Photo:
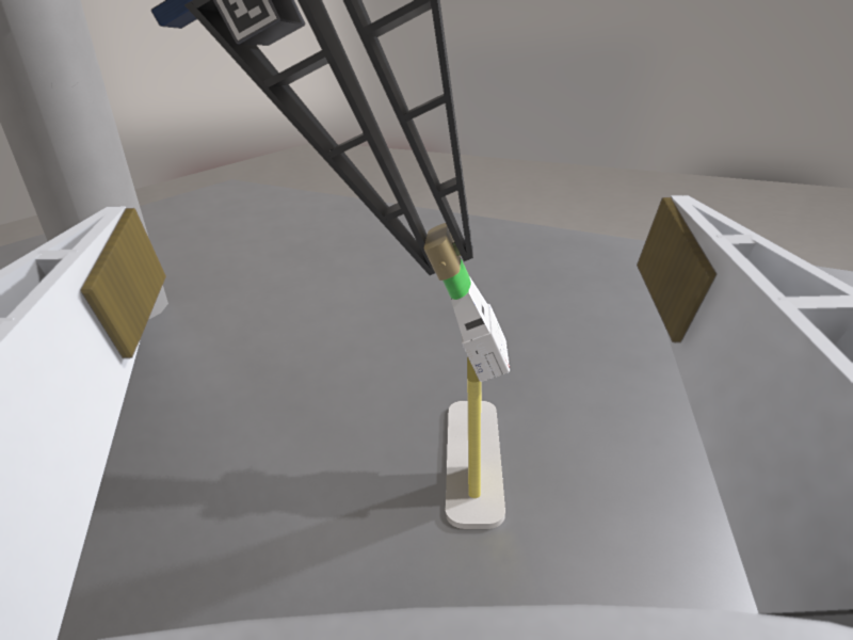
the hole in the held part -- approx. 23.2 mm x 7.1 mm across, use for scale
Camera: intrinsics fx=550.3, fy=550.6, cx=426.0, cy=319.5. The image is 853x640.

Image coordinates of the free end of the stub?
(473, 368)
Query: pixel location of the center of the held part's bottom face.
(493, 360)
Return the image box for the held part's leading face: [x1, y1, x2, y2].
[478, 339, 510, 382]
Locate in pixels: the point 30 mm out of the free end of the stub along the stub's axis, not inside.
(473, 307)
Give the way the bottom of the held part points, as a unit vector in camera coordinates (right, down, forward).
[0.41, 0.83, 0.37]
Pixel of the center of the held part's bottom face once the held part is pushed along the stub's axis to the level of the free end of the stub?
(493, 367)
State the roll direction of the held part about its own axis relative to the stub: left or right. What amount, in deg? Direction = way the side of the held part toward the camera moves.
0°
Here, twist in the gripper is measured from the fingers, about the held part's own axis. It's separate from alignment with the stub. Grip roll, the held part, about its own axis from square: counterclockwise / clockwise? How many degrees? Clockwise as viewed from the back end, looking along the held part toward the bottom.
0°
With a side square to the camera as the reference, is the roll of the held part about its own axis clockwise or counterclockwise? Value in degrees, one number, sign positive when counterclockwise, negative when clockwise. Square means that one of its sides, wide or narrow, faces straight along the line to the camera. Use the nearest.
-10
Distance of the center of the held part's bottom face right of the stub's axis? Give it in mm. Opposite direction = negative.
8.6
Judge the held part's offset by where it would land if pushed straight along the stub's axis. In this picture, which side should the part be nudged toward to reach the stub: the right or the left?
It should be nudged toward the left.
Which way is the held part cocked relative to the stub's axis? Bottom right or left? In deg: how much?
22° right
